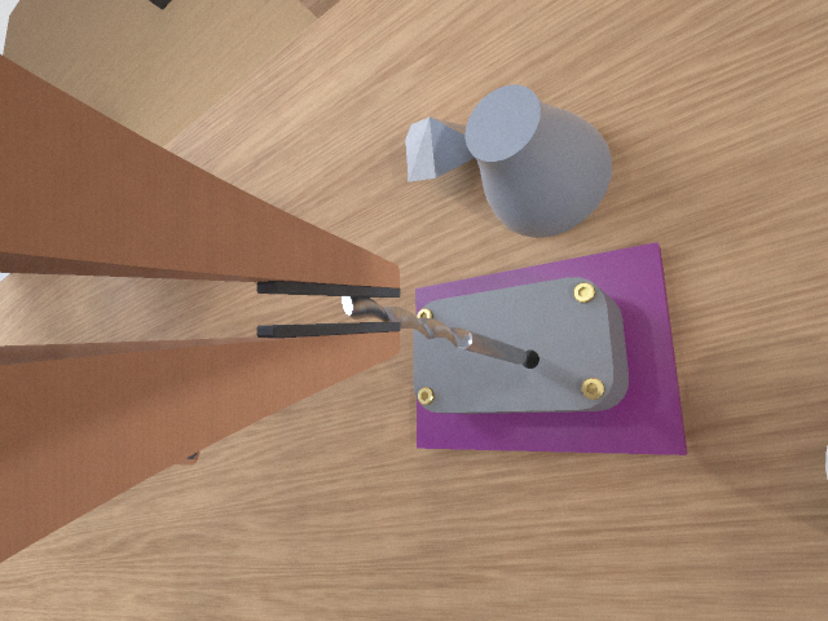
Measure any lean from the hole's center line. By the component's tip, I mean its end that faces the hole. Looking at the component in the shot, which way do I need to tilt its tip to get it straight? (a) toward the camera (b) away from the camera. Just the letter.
b
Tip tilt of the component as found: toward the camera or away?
As found, the tip is tilted 2° toward the camera.
